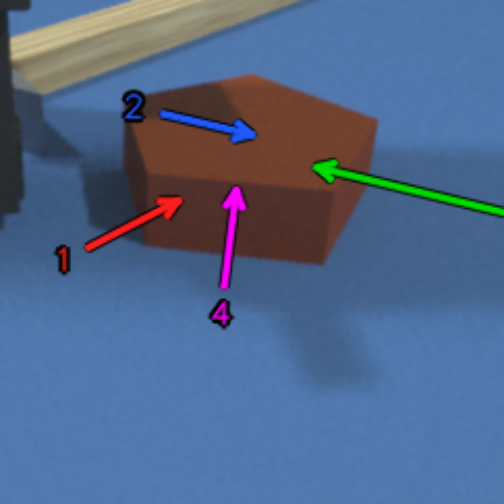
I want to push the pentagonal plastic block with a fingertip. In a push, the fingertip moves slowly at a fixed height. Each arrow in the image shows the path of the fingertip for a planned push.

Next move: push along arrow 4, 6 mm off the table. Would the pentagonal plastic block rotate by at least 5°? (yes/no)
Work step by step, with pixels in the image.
The push goes from [224, 286] to [236, 190].
In the image, it goes mostly up.
The center of mass is at [243, 161]. Projected to the push's height, it's at [241, 177].
The push's line passes through the center of mass.
Pushing up, through the center of mass, slides it with almost no turn.
Answer: no
